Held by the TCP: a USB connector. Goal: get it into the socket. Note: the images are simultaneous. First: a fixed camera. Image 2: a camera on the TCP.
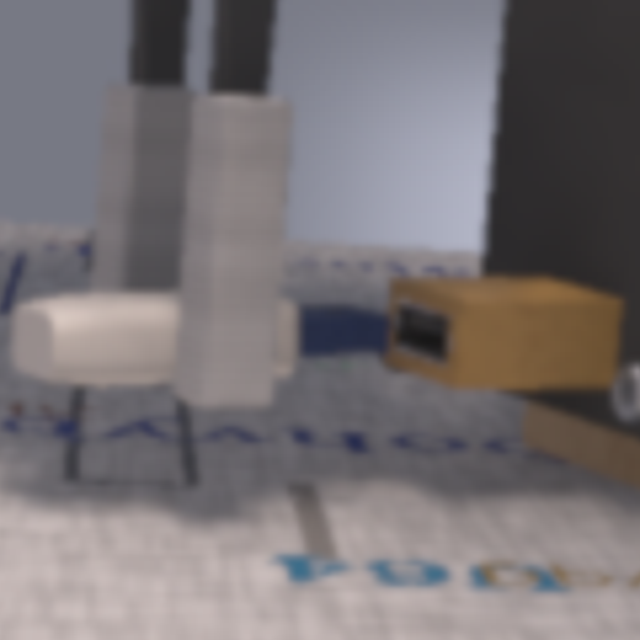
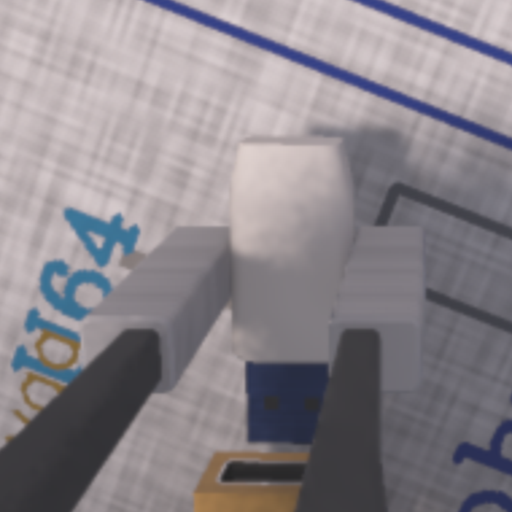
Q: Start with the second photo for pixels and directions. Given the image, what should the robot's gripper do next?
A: Turn the USB connector 2° clockwise, as seen from its rear end. Shift the USB connector 3 mm left and 1 mm to the far side. Then guide it straight in.
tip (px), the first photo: (367, 327)
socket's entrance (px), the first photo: (422, 332)
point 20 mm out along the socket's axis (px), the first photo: (263, 333)
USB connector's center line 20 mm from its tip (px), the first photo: (205, 334)
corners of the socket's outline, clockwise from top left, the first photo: (398, 302), (451, 318), (447, 363), (394, 345)
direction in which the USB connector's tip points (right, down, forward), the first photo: [0.81, 0.02, 0.59]
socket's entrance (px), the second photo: (270, 472)
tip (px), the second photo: (295, 436)
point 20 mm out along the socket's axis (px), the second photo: (264, 331)
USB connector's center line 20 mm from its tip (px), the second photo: (293, 291)
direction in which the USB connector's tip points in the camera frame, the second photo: [-0.01, 0.99, 0.14]
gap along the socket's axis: 5 mm
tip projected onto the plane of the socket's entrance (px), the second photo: (296, 473)
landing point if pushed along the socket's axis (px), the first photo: (408, 327)
